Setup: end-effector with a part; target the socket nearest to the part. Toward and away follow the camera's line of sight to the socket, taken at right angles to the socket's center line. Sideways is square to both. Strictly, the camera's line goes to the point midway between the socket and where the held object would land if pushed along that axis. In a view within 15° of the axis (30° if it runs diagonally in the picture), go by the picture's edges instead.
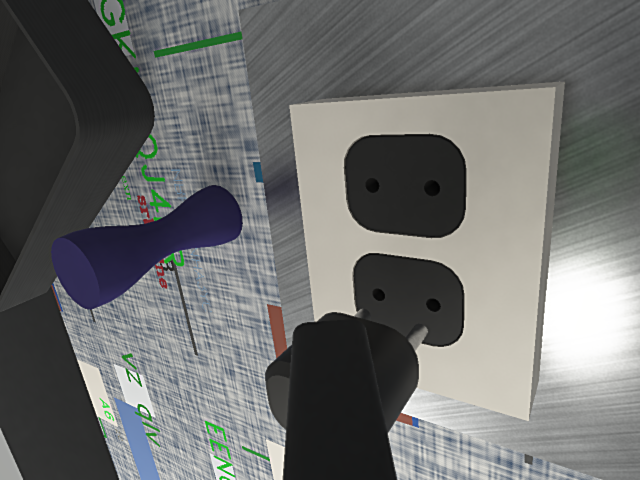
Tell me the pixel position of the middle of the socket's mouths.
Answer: (405, 299)
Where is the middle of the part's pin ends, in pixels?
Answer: (392, 321)
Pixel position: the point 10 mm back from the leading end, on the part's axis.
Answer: (377, 338)
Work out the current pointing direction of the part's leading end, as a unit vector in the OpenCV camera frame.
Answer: [0.55, -0.37, 0.74]
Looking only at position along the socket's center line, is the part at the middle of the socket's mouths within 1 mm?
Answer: No
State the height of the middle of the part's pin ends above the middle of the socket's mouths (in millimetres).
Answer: 10.3 mm
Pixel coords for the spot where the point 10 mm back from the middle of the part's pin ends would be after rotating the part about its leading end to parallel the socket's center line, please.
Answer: (378, 337)
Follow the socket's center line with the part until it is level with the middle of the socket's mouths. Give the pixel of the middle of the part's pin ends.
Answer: (405, 306)
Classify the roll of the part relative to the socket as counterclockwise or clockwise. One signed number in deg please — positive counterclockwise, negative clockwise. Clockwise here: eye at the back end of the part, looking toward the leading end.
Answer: -2
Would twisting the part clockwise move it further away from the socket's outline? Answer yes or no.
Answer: Yes
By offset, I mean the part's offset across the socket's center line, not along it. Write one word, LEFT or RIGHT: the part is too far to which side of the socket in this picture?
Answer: RIGHT
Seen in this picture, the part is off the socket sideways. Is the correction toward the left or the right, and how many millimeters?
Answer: Toward the left, 1.4 mm
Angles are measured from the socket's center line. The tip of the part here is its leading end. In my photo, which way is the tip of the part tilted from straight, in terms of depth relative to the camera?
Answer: Toward the camera
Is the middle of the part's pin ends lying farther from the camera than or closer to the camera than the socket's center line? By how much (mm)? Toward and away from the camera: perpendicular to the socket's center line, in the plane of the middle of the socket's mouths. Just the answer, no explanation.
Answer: Farther, 2.0 mm
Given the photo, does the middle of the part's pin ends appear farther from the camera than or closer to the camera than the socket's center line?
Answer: Farther
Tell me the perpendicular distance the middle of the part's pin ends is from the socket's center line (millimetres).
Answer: 2.4 mm
